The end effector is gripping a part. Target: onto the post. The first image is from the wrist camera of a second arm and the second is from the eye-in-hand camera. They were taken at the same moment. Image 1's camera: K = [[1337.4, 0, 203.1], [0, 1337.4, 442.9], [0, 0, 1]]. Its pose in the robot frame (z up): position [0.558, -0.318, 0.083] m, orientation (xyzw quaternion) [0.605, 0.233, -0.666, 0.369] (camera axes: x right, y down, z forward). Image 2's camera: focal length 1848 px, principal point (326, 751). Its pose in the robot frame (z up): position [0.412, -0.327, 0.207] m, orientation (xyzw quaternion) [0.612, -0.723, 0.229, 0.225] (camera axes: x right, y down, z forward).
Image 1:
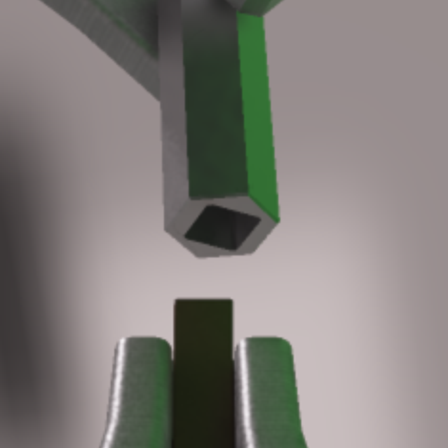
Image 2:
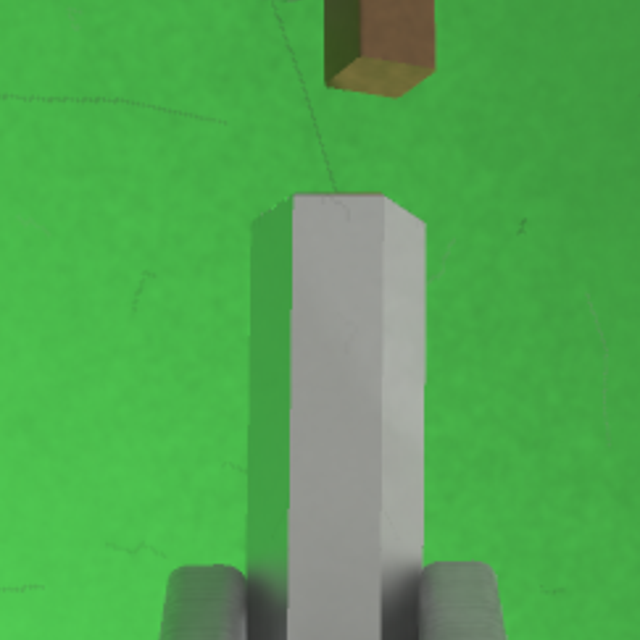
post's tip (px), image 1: (203, 316)
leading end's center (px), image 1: (222, 228)
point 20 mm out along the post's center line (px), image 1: (203, 177)
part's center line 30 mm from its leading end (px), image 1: (211, 30)
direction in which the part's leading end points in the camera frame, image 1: [0.04, 0.88, -0.47]
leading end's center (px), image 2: (338, 219)
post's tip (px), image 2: (379, 78)
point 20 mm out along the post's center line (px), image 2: (383, 347)
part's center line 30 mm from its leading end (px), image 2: (334, 619)
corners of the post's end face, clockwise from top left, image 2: (322, 86), (360, 55), (438, 69), (397, 98)
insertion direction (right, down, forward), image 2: [-0.01, -1.00, 0.01]
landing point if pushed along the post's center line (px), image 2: (336, 82)
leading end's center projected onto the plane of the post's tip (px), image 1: (222, 302)
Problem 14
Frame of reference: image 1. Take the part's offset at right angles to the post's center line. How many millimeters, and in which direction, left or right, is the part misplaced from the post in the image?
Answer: 2.1 mm, right
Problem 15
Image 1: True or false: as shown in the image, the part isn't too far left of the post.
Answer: True
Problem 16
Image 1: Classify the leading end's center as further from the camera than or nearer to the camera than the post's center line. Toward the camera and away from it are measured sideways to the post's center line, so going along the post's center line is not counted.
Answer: nearer
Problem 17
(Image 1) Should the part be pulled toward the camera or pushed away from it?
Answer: pushed
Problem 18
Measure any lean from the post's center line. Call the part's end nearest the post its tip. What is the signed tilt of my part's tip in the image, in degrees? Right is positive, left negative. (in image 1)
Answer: 2°
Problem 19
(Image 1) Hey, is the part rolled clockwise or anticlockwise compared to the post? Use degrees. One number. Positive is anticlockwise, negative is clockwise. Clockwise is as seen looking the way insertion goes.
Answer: +26
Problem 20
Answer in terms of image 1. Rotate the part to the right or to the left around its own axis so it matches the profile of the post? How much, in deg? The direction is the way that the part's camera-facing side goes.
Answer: left, 26°
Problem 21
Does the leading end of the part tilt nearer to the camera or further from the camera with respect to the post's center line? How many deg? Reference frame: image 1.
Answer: further, 3°
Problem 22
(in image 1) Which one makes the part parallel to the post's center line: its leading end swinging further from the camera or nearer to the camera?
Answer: nearer
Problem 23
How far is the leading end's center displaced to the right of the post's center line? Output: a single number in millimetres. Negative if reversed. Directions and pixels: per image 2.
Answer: -3.2
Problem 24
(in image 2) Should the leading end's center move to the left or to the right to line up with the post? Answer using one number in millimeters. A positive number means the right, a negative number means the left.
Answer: +3.2
